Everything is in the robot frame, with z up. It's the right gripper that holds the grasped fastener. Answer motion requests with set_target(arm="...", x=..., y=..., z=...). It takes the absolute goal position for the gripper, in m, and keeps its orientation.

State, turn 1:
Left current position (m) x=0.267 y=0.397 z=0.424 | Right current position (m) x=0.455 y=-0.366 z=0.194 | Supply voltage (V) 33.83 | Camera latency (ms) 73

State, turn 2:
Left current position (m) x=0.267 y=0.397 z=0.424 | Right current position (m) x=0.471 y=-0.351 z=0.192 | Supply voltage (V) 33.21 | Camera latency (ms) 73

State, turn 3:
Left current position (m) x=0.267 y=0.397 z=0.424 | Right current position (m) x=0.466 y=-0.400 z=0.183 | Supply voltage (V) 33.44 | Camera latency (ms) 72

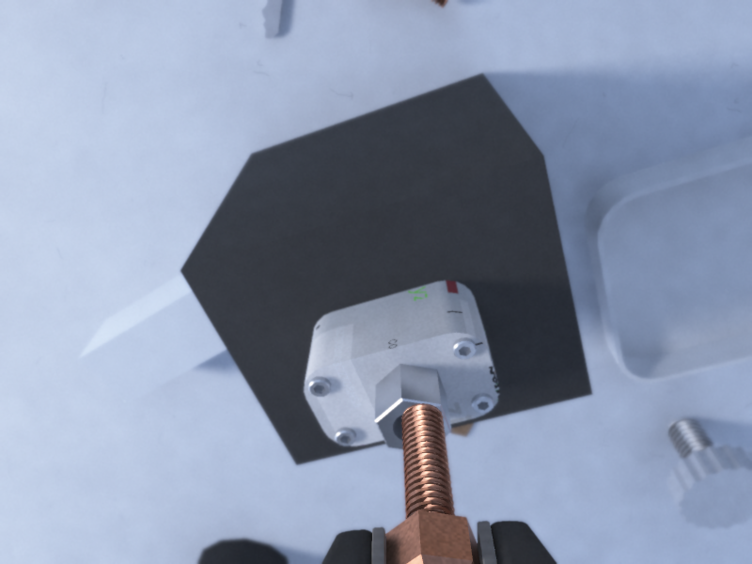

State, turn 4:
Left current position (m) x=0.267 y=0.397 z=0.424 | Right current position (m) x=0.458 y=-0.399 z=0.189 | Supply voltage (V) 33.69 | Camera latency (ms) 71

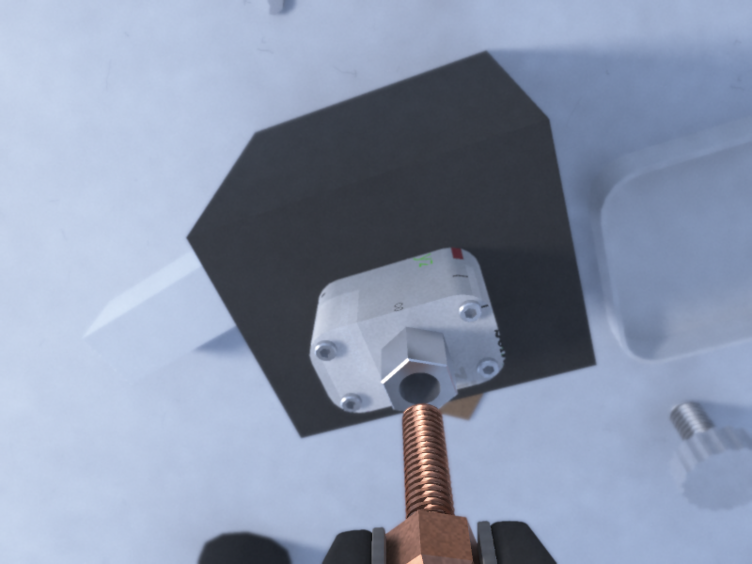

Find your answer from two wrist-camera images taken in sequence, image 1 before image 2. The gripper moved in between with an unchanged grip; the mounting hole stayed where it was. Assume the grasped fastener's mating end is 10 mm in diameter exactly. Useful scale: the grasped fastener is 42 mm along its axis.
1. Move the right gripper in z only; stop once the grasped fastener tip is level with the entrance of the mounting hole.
set_target(arm="right", x=0.458, y=-0.399, z=0.179)
